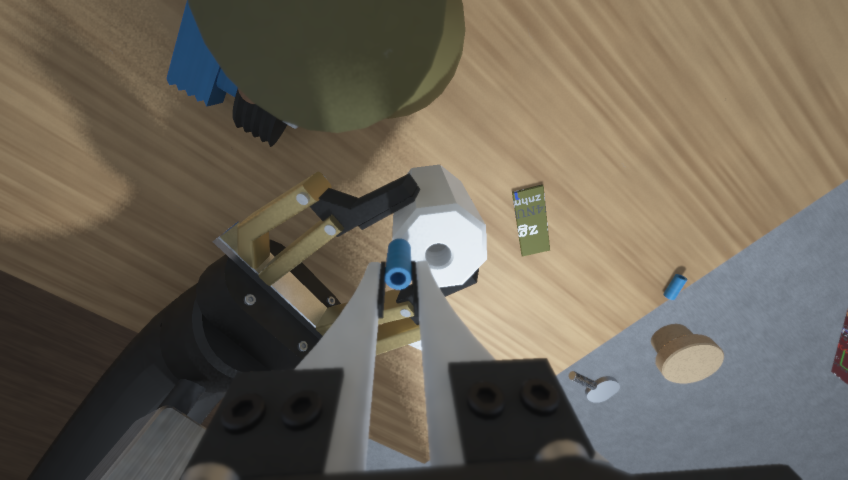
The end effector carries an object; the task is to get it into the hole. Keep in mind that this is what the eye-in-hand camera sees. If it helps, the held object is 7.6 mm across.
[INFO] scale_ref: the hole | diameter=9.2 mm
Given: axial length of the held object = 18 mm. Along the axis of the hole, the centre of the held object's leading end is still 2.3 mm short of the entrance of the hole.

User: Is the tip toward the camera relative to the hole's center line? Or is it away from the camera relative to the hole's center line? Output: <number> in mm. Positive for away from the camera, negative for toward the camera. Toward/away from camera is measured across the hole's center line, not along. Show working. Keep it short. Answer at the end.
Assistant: Tip at (399, 248), hole at (438, 256)
Gap along the axis ≈ 2.3 mm
Pushed straight in, it lands at (399, 245)
Its miss has a component of 14.9 px toward the camera
Scale that way ≈ 2.6 px/mm
Offset = 14.9 / 2.6 = 5.7 mm
Answer: -5.7
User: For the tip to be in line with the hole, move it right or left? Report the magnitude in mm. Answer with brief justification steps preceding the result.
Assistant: Tip at (399, 248), hole at (438, 256)
Gap along the axis ≈ 2.3 mm
Pushed straight in, it lands at (399, 245)
Its miss has a component of 37.5 px left
Scale that way ≈ 2.96 px/mm
Offset = 37.5 / 2.96 = 12.7 mm
Answer: 12.7 mm right
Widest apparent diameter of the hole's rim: 27 px
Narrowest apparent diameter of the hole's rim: 23 px
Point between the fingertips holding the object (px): (398, 267)
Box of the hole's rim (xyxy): [425, 244, 451, 267]
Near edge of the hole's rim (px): (437, 244)
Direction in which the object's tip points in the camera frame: [-0.04, -0.44, 0.89]
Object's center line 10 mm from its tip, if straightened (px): (399, 264)
